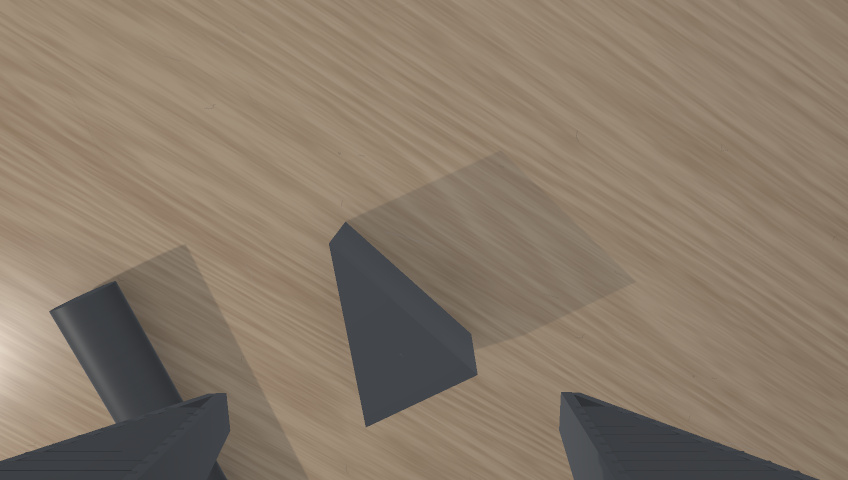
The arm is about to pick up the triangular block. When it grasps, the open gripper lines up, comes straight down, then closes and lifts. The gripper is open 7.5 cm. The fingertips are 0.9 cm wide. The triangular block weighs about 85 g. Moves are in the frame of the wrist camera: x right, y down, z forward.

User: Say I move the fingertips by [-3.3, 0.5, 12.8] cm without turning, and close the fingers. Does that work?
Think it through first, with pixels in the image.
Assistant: Open fingertips: [252, 337] and [417, 336]
Their height above the table: 2.6 cm
Way in: a finger hits the triangular block at [416, 342].
Answer: No.
